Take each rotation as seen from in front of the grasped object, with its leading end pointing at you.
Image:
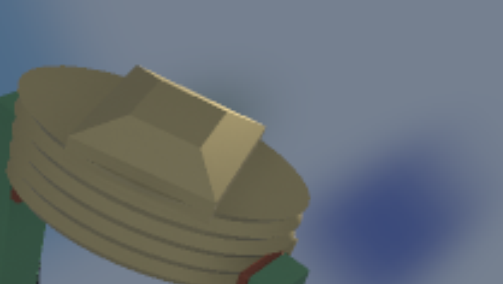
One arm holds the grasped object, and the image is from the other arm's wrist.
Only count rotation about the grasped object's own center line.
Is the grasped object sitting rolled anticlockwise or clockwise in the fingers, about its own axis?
anticlockwise
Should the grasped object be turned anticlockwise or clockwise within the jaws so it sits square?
clockwise
